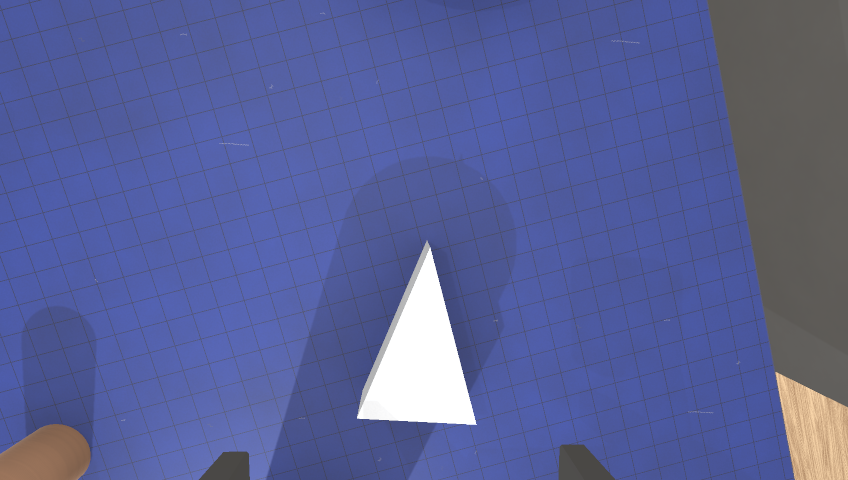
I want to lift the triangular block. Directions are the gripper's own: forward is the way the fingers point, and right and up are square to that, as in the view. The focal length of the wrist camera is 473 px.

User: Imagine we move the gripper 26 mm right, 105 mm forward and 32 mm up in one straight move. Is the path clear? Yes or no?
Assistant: Yes

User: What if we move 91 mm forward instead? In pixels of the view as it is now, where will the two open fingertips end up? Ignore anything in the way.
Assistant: [315, 352] and [494, 350]

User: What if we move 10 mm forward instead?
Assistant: [260, 453] and [548, 446]
